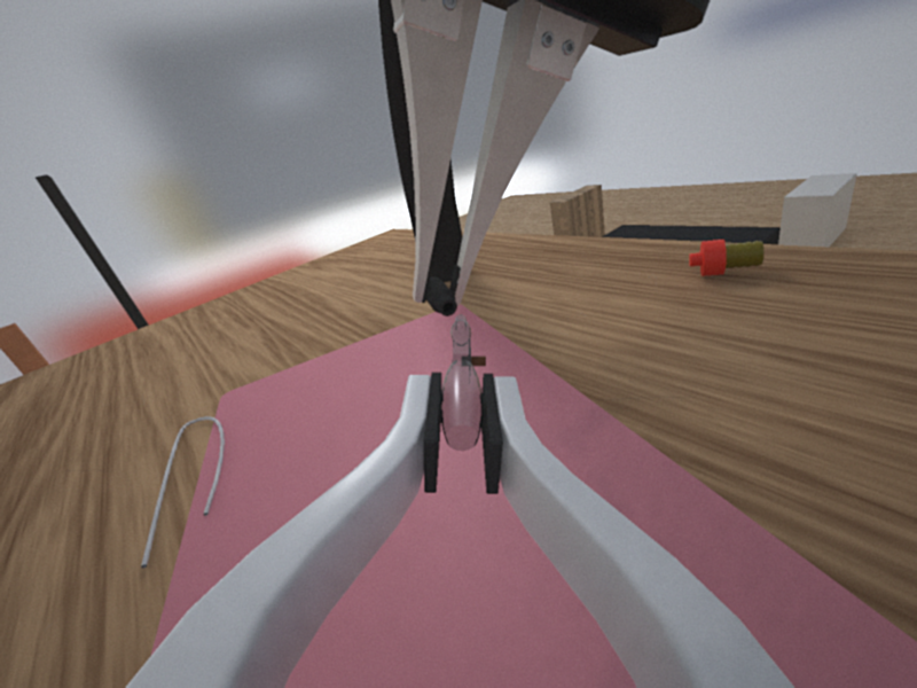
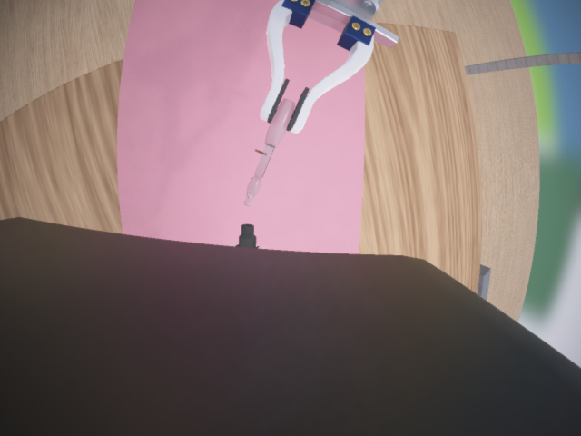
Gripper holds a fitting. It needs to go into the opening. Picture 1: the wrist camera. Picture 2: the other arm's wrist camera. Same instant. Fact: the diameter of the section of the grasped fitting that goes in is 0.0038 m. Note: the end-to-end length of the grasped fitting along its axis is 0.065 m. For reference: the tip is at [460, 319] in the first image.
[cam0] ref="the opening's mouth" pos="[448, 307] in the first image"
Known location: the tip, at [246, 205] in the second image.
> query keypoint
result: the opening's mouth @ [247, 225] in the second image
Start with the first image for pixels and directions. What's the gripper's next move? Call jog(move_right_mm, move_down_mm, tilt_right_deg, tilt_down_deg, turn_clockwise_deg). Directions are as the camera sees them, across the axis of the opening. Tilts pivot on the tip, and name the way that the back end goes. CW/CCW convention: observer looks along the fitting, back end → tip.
jog(-1.1, -0.1, 19, 1, 0)
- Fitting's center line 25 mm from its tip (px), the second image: [262, 164]
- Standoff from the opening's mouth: 0.011 m
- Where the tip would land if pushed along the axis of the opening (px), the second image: [245, 224]
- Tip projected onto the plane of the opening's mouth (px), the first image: [451, 307]
